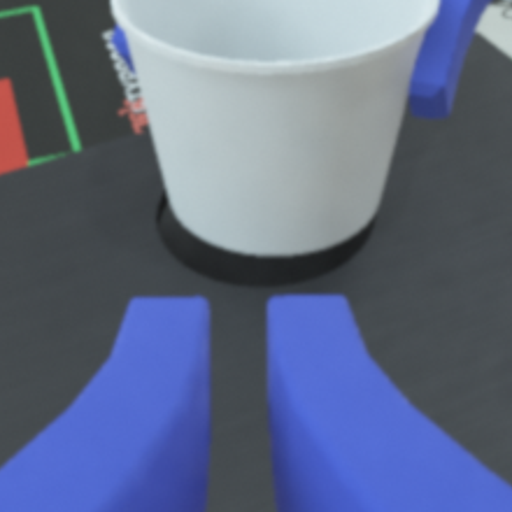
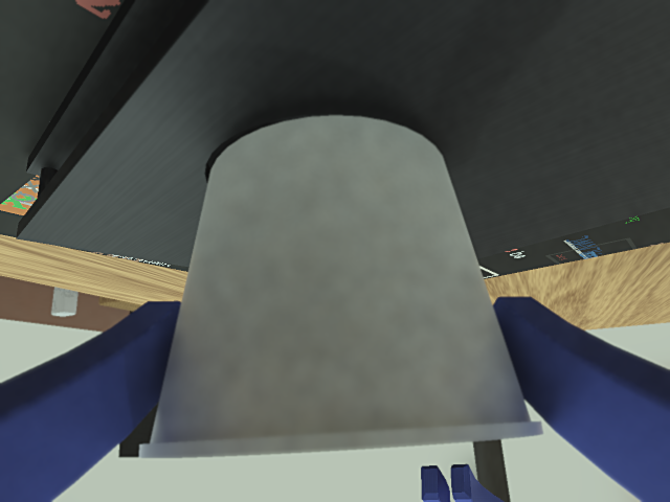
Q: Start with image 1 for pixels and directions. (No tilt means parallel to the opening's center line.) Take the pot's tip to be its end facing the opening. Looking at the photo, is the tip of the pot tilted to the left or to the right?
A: To the left.
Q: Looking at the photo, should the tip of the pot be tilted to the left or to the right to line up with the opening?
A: To the right.
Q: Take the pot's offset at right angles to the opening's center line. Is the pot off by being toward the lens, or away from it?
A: Away from the lens, 3.5 mm.
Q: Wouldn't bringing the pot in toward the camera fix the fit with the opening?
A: Yes
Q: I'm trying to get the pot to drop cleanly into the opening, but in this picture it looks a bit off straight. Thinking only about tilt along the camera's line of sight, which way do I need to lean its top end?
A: Toward the camera
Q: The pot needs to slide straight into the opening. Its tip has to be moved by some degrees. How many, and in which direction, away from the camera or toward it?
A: 3 degrees, away from the camera.
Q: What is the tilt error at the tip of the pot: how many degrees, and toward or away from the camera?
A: 3° toward the camera
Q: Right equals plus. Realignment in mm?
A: -2.5 mm
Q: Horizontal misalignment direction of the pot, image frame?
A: right
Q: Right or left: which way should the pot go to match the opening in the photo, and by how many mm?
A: Left, 2.5 mm
